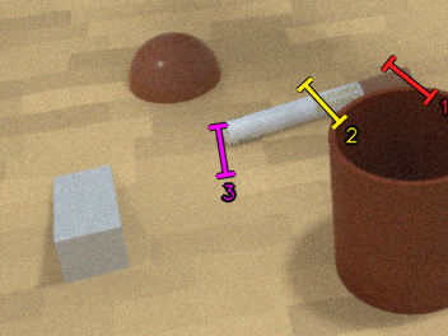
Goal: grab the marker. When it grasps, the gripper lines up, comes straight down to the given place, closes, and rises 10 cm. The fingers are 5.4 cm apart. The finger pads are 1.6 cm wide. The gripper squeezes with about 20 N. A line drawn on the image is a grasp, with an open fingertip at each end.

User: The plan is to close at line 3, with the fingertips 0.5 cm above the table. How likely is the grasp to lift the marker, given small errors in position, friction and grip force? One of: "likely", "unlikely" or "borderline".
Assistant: unlikely
